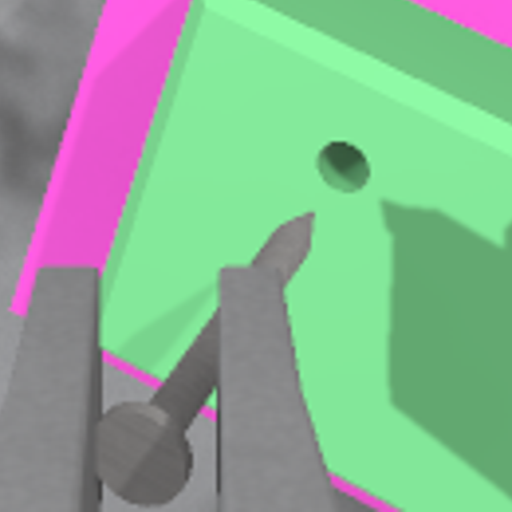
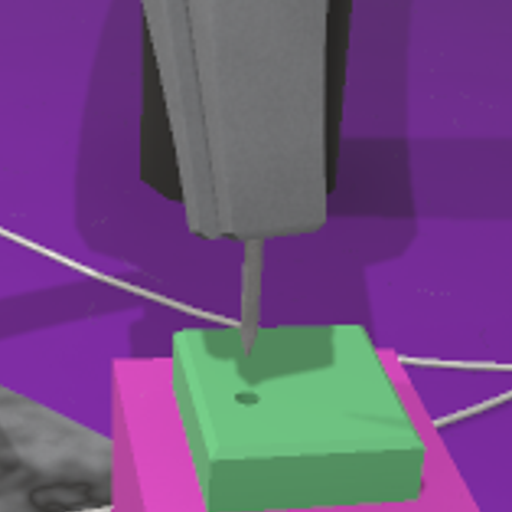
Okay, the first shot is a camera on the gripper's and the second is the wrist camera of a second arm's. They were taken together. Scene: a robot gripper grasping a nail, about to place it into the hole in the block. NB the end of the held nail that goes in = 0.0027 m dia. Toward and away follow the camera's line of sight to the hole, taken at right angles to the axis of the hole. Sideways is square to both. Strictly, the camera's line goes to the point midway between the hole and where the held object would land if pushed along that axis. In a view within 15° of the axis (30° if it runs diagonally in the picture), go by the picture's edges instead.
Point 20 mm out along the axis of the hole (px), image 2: (255, 282)
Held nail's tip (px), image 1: (311, 213)

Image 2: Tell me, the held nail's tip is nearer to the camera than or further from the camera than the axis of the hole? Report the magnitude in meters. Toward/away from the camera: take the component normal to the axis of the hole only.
Further, 0.0001 m
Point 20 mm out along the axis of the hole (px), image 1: (239, 314)
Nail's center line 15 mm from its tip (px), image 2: (252, 267)
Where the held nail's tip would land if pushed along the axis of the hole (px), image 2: (244, 397)
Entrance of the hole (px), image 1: (343, 167)
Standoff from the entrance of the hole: 0.0074 m
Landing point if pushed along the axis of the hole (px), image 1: (347, 163)
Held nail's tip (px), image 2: (247, 356)
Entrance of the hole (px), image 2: (247, 398)
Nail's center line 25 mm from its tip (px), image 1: (164, 420)
